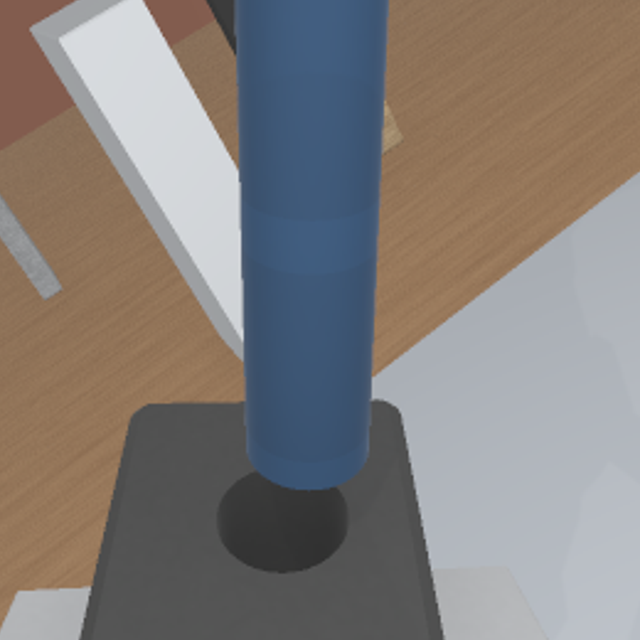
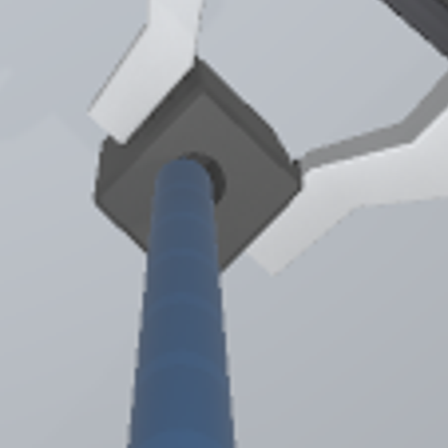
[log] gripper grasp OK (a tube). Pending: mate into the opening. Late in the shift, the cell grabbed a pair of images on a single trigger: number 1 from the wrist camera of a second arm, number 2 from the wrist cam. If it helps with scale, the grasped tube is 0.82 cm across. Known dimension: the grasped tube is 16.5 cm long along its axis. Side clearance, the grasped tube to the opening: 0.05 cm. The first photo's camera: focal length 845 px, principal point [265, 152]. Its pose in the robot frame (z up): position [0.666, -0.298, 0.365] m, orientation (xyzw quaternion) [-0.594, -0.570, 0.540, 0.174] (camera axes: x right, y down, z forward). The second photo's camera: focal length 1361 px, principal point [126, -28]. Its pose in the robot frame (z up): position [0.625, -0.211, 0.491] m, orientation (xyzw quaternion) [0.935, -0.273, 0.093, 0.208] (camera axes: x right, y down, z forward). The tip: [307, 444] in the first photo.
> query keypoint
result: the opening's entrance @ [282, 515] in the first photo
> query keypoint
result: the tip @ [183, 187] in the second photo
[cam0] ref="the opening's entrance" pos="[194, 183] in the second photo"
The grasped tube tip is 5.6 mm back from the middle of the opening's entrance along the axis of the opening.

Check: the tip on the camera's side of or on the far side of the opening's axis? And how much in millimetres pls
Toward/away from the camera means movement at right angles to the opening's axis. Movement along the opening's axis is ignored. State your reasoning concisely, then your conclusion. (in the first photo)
The first photo: tip at [307, 444], opening at [282, 515]
The second photo: tip at [183, 187], opening at [194, 183]
Let g be the gap along the axis, d the offset away from the first photo's camera, and s the offset to the right in the first photo
s ≈ 1.8 mm
In the first photo it looks 4.4 mm out along the axis: 0.68 g + 0.73 d - 0.02 s = 4.4
In the second photo it looks -1.7 mm across the axis (right is positive): -0.82 d - 0.57 s = -1.7
Solving: g = 5.6 mm, d = 0.8 mm
So: far side, 0.8 mm
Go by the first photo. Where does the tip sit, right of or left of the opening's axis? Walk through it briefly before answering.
Tip at [307, 444], opening at [282, 515]
Gap along the axis ≈ 5.6 mm
Pushed straight in, it lands at [308, 505]
Its miss has a component of 25.9 px right
Scale that way ≈ 14.37 px/mm
Offset = 25.9 / 14.37 = 1.8 mm
So: right
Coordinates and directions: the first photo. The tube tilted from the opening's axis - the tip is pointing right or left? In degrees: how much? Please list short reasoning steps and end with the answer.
Tip at [307, 444]
20 mm back along its center line: [309, 172]
If it were straight, that would be at [302, 176]
The difference has a component of 7.9 px right
At about 17.25 px/mm, that's 7.9 / 17.25 = 0.5 mm
Its tail end leans asin(0.5 / 20) = 1° that way, so its tip points left
So: left, 1 degree
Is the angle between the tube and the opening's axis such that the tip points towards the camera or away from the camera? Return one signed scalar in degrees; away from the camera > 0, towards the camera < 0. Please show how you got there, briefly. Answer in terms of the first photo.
If it were straight, the tube would be seen about 47° from end-on
It's seen about 48° from end-on
Its tail end leans 48 - 47 = 1° away from the camera, so its tip points towards the camera
So: -1
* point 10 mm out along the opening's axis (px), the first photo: [278, 401]
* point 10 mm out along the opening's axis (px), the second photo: [197, 198]
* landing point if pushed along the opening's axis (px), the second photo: [181, 179]
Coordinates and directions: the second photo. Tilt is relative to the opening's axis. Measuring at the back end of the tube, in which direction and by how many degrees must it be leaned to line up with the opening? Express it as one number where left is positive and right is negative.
-2°
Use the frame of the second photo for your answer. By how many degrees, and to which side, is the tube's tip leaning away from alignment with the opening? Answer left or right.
2 degrees, right
